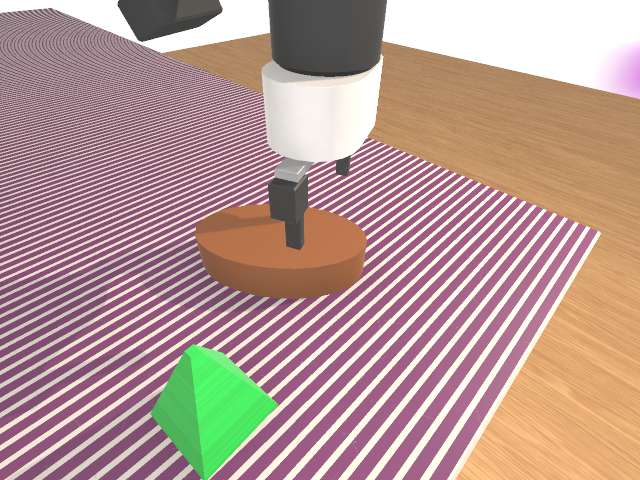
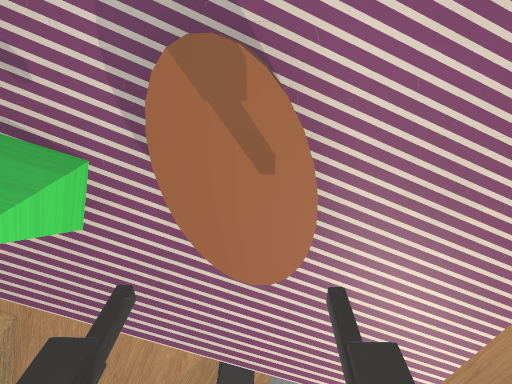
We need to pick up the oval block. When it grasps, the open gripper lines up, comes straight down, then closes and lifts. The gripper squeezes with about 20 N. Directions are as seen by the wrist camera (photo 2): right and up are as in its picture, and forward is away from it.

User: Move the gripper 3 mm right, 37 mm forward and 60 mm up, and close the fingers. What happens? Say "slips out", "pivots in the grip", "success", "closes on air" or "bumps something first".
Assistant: success

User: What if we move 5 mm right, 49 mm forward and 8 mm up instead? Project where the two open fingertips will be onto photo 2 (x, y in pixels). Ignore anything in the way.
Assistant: [174, 254] and [316, 255]

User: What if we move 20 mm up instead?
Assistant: [135, 249] and [326, 251]

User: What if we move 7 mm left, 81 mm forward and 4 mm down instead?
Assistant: [170, 260] and [292, 261]

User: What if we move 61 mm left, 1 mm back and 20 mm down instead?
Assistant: [7, 333] and [197, 336]
